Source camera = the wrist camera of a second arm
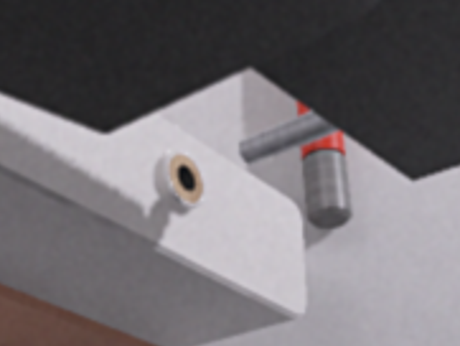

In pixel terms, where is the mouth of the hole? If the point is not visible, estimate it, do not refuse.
[186, 178]
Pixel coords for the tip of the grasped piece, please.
[244, 153]
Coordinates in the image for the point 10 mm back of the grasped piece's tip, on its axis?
[301, 130]
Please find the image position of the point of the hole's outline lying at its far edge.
[194, 175]
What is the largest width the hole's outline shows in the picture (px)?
30 px
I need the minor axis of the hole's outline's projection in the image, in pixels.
17 px
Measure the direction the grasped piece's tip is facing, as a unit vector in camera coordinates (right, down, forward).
[-0.75, 0.27, 0.61]
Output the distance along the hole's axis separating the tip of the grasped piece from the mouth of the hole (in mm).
11 mm
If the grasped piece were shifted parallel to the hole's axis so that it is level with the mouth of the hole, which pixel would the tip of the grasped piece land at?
[186, 178]
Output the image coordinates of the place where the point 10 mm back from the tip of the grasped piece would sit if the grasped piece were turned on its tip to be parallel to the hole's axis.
[301, 129]
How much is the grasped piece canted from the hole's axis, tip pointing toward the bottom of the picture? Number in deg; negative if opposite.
-1
